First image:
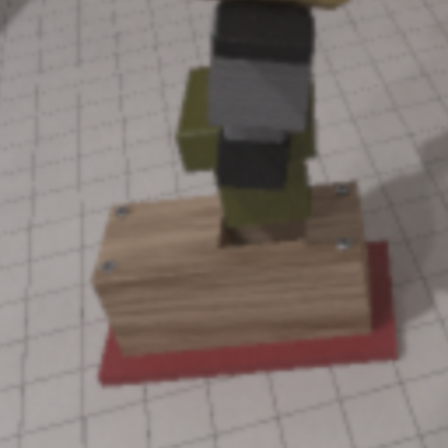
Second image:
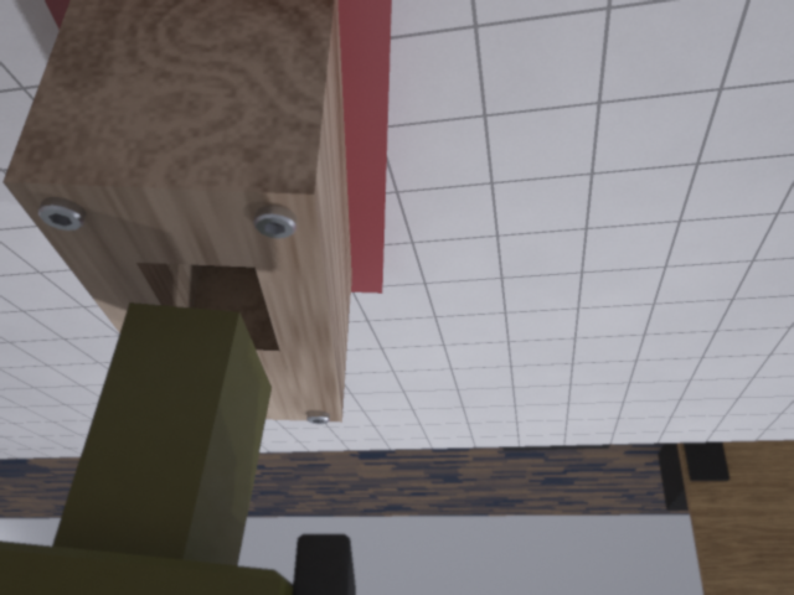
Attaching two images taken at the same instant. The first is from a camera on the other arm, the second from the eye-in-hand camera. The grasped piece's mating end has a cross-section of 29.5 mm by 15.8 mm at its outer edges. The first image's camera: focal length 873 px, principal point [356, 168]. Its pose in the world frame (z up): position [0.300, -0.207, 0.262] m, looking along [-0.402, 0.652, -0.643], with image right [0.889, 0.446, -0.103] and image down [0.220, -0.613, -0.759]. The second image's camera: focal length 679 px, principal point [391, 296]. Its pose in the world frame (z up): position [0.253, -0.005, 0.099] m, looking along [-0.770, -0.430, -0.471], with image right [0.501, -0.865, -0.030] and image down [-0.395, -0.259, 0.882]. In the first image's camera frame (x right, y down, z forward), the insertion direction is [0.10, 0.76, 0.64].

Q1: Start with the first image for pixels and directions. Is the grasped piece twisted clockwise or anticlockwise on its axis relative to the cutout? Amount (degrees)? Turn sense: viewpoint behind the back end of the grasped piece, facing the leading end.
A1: 1° anticlockwise
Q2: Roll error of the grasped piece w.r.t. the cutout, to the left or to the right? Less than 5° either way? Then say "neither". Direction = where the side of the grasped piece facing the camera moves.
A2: neither
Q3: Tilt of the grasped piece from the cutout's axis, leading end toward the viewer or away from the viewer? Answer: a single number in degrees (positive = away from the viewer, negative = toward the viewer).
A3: -4
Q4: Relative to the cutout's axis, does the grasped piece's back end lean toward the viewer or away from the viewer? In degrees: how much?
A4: 4° away
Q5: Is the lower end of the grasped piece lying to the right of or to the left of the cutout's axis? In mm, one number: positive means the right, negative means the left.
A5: 3.7
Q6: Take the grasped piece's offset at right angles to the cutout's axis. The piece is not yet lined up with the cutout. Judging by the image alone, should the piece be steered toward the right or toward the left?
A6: Toward the left
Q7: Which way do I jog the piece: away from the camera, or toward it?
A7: away
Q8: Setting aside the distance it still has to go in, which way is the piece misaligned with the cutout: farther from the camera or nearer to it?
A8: Nearer
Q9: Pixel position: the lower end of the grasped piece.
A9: [270, 209]
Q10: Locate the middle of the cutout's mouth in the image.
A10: [263, 226]
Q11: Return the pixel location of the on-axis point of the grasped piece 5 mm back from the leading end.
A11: [267, 198]
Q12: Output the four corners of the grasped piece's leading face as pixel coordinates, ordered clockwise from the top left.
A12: [230, 200], [311, 190], [312, 218], [227, 228]
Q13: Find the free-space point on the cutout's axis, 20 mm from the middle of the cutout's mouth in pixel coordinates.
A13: [253, 184]
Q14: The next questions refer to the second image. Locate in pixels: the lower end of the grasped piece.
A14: [209, 349]
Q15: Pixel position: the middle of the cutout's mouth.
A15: [216, 312]
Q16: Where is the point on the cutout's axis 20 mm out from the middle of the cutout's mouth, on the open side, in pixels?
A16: [197, 425]
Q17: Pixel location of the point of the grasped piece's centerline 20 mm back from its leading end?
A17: [178, 474]
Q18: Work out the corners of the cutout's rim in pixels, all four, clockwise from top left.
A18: [135, 262], [255, 267], [280, 351], [186, 347]
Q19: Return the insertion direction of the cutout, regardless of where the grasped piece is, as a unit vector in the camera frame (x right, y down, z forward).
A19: [0.03, -0.88, 0.47]
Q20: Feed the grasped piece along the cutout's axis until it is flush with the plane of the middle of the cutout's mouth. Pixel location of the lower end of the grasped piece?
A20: [217, 301]
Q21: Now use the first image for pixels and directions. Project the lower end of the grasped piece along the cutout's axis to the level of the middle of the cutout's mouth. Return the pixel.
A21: [274, 227]
